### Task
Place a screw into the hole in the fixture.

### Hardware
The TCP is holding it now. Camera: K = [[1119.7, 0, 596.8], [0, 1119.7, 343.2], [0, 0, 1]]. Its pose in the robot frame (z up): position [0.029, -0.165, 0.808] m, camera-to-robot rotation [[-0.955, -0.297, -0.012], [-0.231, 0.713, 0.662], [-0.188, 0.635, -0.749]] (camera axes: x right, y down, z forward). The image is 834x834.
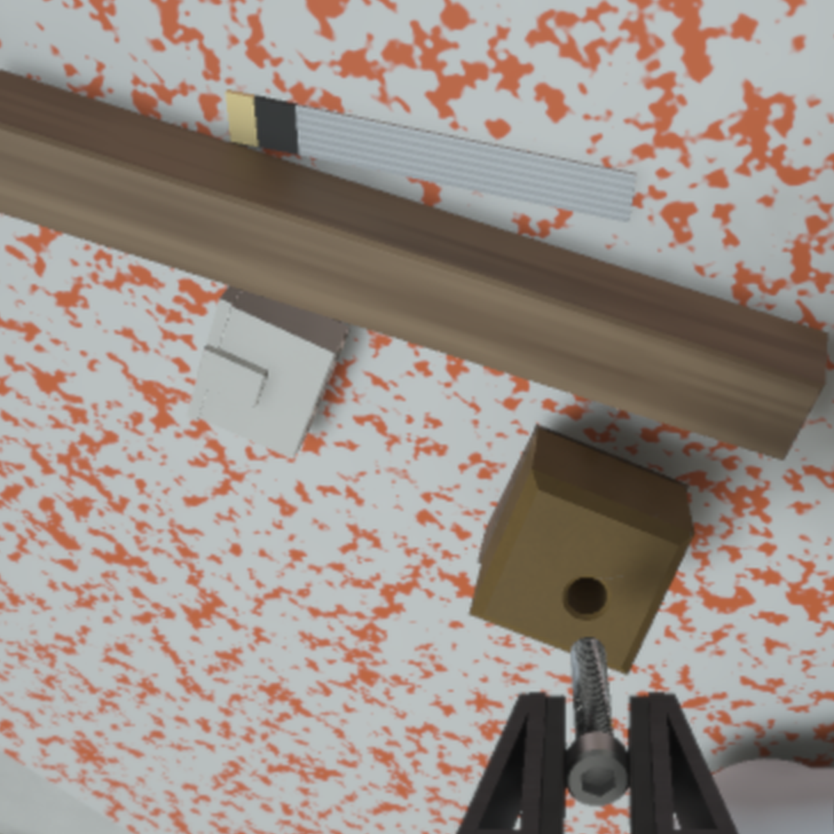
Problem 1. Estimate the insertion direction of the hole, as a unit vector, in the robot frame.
[0.06, 0.48, -0.88]
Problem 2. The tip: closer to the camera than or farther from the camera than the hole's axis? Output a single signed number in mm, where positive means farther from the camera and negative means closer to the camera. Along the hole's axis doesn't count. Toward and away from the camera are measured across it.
2.8
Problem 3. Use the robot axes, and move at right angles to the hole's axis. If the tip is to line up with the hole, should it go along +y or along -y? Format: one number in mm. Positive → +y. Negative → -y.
-2.3
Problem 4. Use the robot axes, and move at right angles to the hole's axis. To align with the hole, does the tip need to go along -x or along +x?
+x
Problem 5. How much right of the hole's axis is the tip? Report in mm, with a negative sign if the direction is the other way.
0.3
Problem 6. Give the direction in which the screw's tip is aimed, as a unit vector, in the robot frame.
[0.11, 0.47, -0.87]
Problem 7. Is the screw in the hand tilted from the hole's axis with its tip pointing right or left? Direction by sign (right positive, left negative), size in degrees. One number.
-3
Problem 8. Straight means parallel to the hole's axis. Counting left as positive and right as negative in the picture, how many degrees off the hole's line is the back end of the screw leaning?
-3°
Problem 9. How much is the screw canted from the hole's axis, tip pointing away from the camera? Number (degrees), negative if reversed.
-1
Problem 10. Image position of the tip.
(587, 651)
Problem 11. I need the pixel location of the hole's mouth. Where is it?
(586, 597)
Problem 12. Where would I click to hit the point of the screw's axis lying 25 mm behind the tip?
(596, 759)
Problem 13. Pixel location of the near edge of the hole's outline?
(587, 578)
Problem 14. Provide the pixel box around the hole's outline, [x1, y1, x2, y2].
[566, 578, 607, 616]
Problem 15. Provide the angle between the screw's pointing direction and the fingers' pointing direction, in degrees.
13 degrees
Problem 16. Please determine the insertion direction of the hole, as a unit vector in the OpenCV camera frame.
[0.00, -0.23, 0.97]
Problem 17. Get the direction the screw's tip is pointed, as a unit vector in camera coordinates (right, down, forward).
[-0.05, -0.25, 0.97]
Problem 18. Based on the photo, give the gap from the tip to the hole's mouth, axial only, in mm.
11.1 mm
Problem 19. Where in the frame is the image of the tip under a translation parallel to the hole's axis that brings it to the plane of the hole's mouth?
(588, 614)
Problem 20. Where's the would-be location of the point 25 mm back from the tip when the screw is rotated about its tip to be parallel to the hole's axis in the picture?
(586, 756)
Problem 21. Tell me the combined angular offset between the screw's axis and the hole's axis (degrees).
3 degrees
